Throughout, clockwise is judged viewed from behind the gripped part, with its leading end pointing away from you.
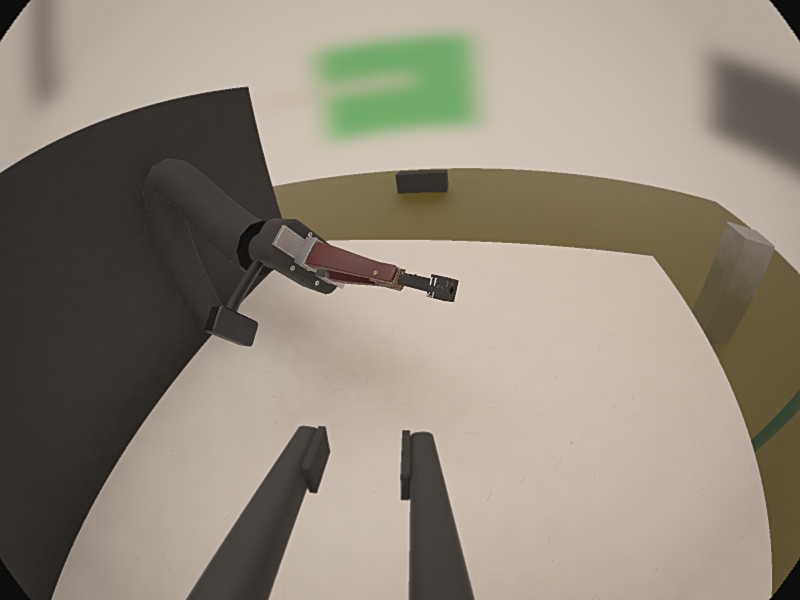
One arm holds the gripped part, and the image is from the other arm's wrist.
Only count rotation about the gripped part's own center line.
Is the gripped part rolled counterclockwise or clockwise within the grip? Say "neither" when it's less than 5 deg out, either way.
Clockwise
